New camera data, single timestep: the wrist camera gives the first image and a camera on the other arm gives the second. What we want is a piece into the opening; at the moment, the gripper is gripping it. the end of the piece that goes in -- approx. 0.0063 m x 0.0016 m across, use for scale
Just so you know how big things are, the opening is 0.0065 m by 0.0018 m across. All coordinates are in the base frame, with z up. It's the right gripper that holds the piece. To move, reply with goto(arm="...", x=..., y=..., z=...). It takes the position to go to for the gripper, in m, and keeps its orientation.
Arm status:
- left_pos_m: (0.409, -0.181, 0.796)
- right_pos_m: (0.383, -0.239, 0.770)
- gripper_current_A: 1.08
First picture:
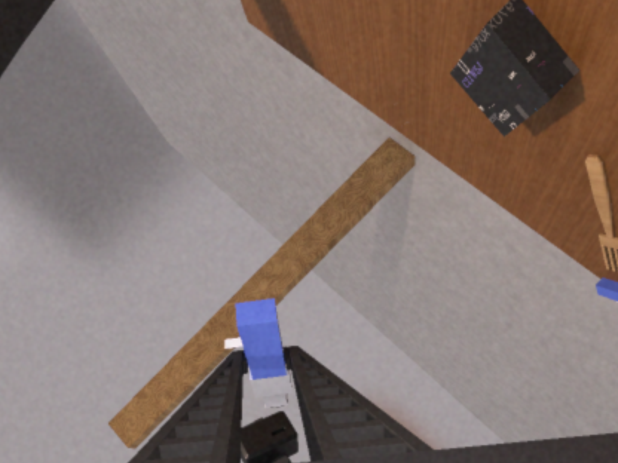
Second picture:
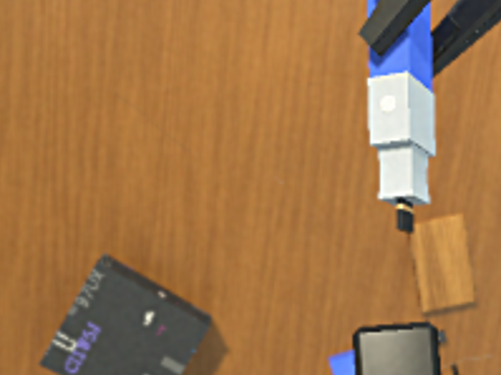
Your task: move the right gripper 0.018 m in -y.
goto(arm="right", x=0.383, y=-0.257, z=0.770)
